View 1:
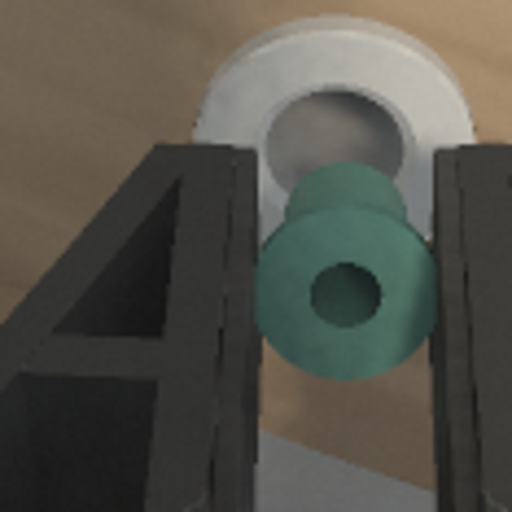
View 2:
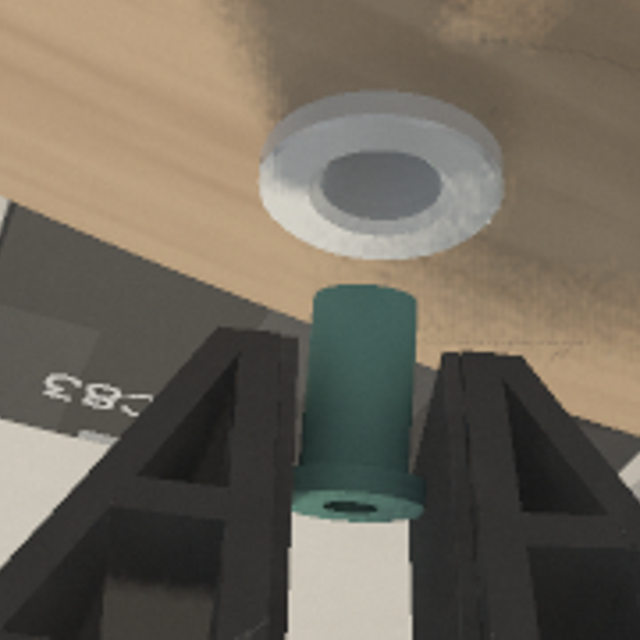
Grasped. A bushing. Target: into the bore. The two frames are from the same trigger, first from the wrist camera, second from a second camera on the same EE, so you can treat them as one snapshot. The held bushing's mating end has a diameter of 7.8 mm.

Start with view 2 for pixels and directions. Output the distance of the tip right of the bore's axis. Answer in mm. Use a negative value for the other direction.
-1
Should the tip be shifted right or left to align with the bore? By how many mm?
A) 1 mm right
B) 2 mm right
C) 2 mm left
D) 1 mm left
A
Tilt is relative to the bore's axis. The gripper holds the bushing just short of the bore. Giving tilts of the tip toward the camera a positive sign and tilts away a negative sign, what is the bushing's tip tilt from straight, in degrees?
+14°
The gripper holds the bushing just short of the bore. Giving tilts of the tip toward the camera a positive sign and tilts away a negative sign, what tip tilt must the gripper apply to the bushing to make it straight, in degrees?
-14°
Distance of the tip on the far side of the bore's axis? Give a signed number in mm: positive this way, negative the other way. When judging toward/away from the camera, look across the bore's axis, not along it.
0
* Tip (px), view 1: (345, 219)
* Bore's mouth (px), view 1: (334, 156)
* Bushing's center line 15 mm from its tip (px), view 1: (345, 289)
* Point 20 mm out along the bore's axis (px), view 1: (332, 307)
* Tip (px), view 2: (365, 301)
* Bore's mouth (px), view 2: (380, 194)
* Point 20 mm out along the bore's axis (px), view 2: (373, 412)
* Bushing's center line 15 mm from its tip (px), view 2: (351, 491)
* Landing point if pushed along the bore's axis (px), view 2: (370, 197)
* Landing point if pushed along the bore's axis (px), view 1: (345, 149)
